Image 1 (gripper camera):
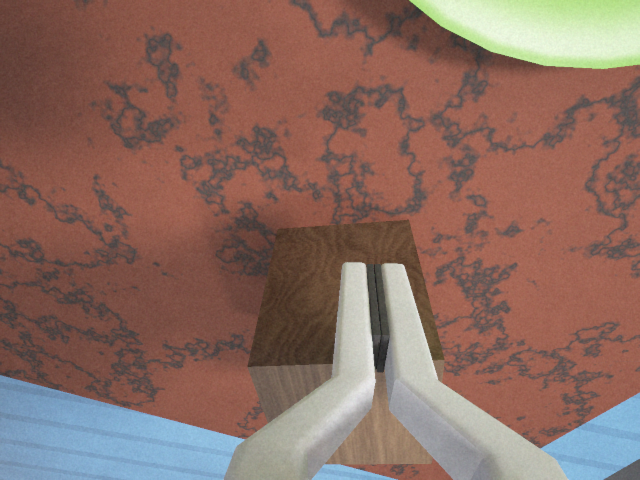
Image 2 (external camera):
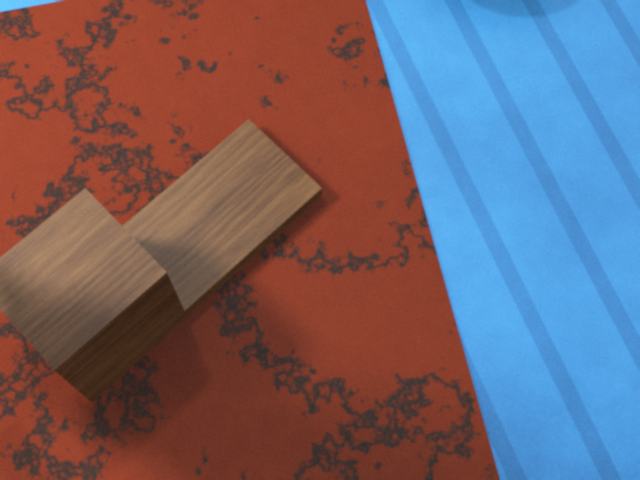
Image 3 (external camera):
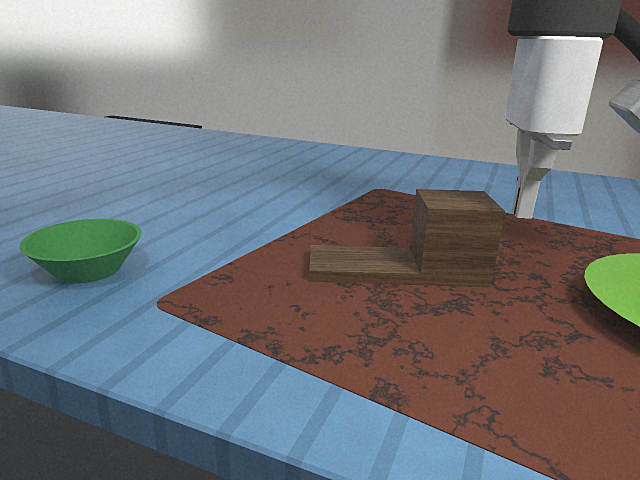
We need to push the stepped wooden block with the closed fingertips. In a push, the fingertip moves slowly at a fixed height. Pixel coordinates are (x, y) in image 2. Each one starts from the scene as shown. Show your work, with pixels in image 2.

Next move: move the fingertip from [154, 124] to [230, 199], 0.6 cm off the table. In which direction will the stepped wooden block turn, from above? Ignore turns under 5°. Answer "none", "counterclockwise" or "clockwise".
Center of mass: [115, 282]
Looking along the push, its line passes 6.7 cm left of the center of mass.
Pushing on the left turns it clockwise.
Answer: clockwise

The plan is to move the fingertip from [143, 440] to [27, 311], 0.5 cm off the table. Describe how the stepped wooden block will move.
Center of mass: [115, 282]
Looking along the push, its line passes 3.6 cm left of the center of mass.
Pushing on the left turns it clockwise.
Answer: It slides, and turns clockwise by about 55° (seen from above).

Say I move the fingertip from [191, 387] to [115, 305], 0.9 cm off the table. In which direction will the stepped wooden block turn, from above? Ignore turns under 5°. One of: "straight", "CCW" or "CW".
Center of mass: [115, 282]
Looking along the push, its line passes 0.6 cm left of the center of mass.
Pushing on the left turns it clockwise.
Answer: CW

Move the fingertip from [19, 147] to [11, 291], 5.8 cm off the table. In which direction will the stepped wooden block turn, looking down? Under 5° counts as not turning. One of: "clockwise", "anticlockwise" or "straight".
Center of mass: [115, 282]
Looking along the push, its line passes 3.5 cm right of the center of mass.
Pushing on the right turns it counterclockwise.
Answer: anticlockwise

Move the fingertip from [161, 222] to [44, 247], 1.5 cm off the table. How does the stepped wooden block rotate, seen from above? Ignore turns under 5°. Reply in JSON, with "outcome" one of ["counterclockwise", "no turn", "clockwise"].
Center of mass: [115, 282]
Looking along the push, its line passes 2.8 cm right of the center of mass.
Pushing on the right turns it counterclockwise.
Answer: {"outcome": "counterclockwise"}
